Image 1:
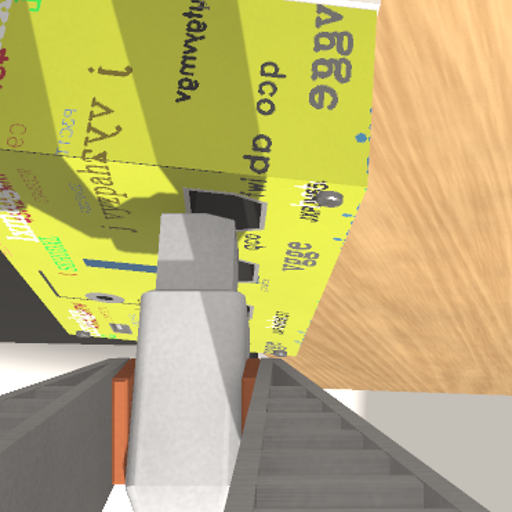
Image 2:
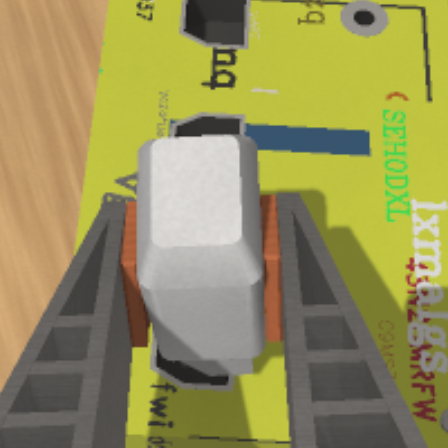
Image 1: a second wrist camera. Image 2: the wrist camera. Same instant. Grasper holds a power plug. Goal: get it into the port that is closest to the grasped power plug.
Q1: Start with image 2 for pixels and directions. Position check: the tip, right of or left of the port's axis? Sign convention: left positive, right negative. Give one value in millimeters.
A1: -3.6
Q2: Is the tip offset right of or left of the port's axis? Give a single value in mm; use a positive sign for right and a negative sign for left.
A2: 3.6
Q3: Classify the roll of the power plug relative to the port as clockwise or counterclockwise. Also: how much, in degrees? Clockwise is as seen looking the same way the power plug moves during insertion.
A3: Counterclockwise, 4 degrees
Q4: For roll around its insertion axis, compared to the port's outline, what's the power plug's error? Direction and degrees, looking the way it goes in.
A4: Counterclockwise 4°
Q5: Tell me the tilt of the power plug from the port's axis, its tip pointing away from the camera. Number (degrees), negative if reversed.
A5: 6
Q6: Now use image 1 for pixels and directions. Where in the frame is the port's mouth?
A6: (225, 212)
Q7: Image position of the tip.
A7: (202, 235)
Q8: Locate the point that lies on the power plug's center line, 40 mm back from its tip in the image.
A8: (190, 467)
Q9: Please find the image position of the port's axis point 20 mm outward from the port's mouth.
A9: (212, 321)
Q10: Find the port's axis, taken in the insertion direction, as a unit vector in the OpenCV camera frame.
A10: [0.08, -0.92, 0.37]
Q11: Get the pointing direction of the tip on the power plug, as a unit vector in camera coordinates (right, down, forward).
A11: [0.00, -0.88, 0.47]
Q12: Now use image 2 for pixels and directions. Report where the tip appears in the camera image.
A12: (215, 323)
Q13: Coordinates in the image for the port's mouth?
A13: (194, 333)
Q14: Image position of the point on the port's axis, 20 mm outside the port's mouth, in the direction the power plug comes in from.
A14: (195, 278)
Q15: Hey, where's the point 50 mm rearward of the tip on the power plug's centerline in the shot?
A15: (195, 191)
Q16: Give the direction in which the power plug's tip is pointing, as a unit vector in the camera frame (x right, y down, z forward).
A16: [0.05, 0.43, 0.90]
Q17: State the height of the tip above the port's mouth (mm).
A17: 4.8 mm
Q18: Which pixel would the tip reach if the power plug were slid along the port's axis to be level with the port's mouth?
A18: (214, 335)
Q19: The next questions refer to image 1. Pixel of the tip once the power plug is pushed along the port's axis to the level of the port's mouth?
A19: (205, 210)
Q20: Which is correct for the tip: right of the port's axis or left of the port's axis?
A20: Left
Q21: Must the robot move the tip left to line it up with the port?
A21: No
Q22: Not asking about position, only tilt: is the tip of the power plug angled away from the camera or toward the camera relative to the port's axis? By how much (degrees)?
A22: Away, 7 degrees
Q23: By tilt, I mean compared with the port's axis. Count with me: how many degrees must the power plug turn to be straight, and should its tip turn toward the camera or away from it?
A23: 7 degrees, toward the camera.
